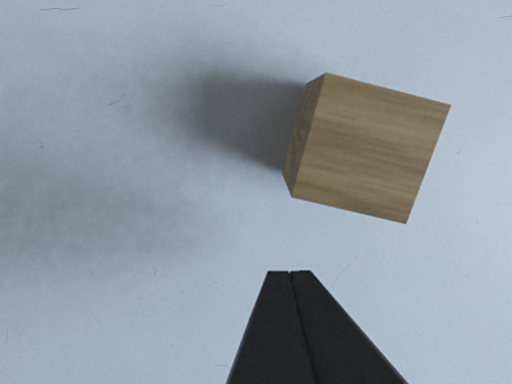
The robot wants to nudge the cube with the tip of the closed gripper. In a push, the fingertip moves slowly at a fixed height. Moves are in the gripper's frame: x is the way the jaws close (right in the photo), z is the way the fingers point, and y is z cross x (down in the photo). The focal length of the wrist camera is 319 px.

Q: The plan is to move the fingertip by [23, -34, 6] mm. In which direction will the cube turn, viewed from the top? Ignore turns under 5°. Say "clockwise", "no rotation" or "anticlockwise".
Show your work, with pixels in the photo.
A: The push goes from [288, 277] to [370, 168].
In the photo, it goes mostly up.
The center of mass is at [350, 146]. Projected to the push's height, it's at [357, 148].
The push's line passes right of the center of mass.
Pushing up, right of the center of mass, turns it counterclockwise.
Answer: anticlockwise
